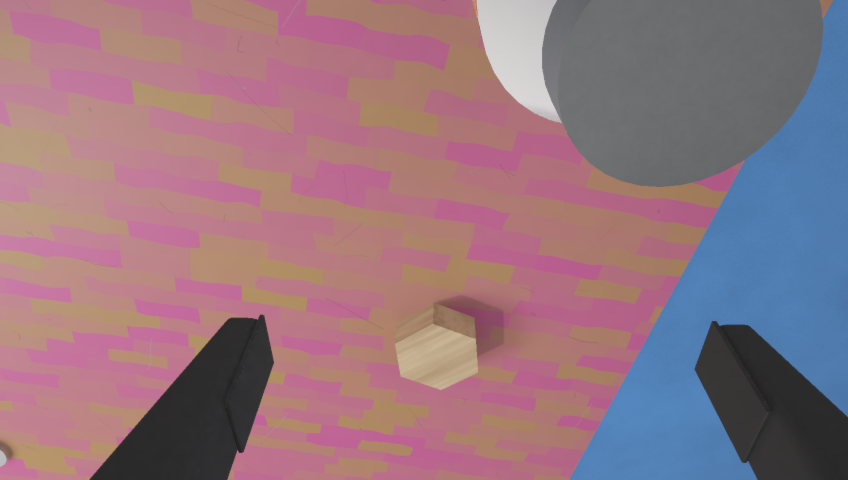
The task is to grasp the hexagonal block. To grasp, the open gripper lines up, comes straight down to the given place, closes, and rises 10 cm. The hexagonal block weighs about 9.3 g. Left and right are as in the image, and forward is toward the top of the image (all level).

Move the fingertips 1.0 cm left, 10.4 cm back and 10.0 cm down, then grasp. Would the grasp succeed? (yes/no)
yes

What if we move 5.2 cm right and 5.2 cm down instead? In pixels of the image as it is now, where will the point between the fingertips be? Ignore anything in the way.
(655, 217)
